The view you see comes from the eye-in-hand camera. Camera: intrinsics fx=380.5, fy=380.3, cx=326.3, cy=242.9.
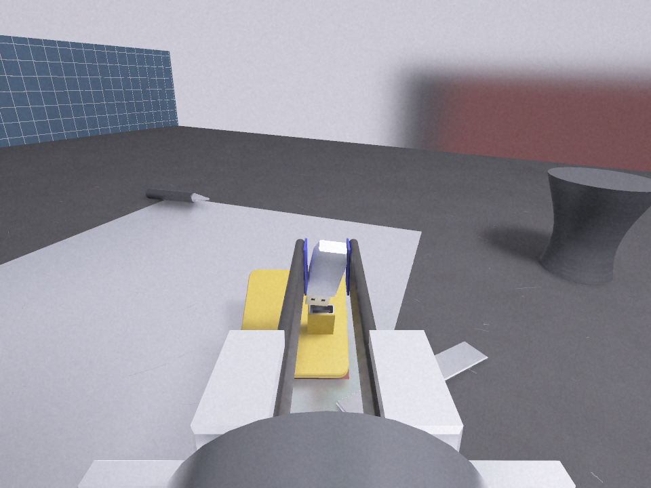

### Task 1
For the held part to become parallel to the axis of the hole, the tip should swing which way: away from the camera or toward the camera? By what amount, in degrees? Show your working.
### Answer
If it were straight, the held part would be seen about 31° from end-on
It's seen about 32° from end-on
Its rear end leans 32 - 31 = 1° away from the camera, so its tip points toward the camera
So: 1 degree away
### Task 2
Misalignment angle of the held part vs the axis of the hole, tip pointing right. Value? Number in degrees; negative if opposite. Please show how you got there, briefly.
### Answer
Tip at (316, 301)
30 mm back along its center line: (326, 268)
If it were straight, that would be at (317, 268)
The difference has a component of 8.9 px right
At about 2.14 px/mm, that's 8.9 / 2.14 = 4.2 mm
Its rear end leans asin(4.2 / 30) = 8° that way, so its tip points left
So: -8
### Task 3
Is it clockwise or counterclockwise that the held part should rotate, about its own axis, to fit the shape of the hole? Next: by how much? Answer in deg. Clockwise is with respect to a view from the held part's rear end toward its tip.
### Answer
1 degree counterclockwise
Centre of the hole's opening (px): (321, 309)
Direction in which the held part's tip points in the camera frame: [-0.18, 0.63, 0.75]
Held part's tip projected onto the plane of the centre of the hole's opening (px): (316, 308)
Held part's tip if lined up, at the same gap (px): (321, 302)
